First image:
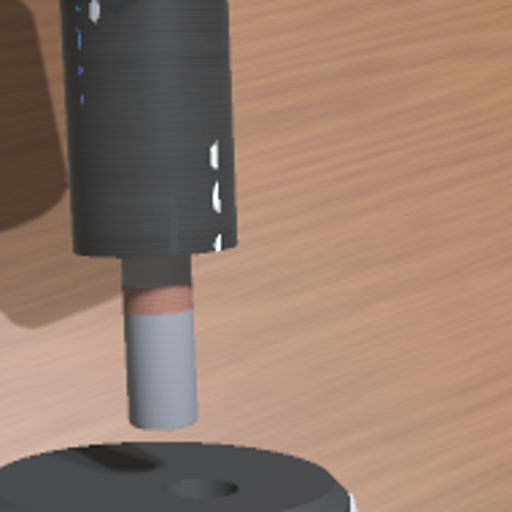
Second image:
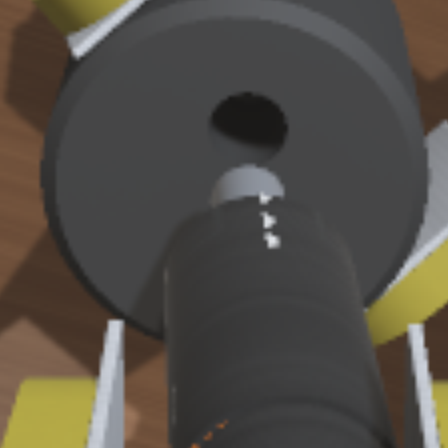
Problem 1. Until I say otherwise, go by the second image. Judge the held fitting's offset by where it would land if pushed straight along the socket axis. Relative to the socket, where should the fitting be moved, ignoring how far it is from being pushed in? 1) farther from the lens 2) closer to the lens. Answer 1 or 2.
2
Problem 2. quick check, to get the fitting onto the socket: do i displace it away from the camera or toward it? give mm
toward the camera, 4 mm
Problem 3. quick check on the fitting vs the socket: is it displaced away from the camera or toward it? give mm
away from the camera, 4 mm
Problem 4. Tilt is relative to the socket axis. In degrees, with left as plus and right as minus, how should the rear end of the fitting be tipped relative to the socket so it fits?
+4.0°
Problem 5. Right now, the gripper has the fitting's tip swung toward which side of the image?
Left
